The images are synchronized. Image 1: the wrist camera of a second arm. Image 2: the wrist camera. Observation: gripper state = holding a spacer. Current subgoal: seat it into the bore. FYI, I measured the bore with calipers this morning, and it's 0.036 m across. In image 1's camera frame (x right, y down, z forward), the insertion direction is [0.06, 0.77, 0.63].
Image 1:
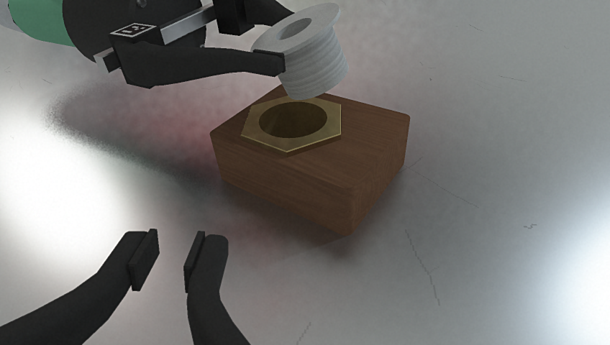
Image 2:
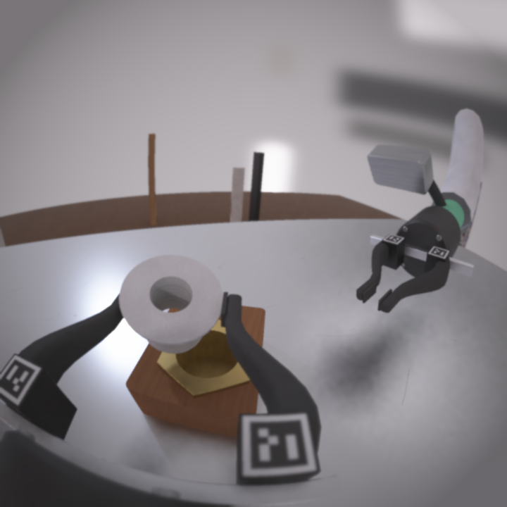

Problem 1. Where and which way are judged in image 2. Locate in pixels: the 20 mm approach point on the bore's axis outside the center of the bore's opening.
(205, 326)
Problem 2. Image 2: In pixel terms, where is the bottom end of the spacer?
(172, 323)
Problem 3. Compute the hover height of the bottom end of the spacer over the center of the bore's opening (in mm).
14
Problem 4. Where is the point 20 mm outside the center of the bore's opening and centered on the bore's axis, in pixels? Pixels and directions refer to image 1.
(289, 83)
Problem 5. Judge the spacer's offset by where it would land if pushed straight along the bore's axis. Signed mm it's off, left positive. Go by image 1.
-14 mm
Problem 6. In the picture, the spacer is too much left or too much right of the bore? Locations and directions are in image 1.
Too much right
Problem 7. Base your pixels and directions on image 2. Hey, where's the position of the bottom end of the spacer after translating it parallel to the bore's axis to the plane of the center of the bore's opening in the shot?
(176, 341)
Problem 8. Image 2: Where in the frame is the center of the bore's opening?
(207, 351)
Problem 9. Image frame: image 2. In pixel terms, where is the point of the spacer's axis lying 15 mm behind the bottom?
(171, 309)
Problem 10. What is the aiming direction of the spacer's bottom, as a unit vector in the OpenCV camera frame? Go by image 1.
[0.42, 0.70, 0.58]
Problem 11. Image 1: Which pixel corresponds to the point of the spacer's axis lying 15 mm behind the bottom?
(305, 54)
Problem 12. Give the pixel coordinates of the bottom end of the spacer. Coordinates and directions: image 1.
(317, 79)
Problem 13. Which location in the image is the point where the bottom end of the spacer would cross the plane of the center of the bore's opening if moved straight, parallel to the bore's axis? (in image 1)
(318, 103)
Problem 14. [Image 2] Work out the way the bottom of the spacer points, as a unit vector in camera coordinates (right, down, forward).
[-0.25, 0.70, 0.67]
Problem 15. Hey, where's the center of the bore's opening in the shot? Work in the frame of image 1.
(292, 118)
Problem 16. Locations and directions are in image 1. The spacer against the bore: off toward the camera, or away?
away
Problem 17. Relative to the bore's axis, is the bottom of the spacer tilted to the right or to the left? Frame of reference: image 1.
right
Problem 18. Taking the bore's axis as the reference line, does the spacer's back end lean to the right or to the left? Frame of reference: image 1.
left
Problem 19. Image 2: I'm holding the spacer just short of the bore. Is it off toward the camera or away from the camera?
It's off away from the camera.
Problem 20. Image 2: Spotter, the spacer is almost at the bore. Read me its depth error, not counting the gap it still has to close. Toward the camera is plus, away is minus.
-11 mm
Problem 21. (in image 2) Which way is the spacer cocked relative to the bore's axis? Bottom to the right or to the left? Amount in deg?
4 degrees left
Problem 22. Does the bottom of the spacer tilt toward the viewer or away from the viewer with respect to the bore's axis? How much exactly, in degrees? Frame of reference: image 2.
21 degrees away
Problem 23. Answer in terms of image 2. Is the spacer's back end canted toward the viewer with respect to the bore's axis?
yes
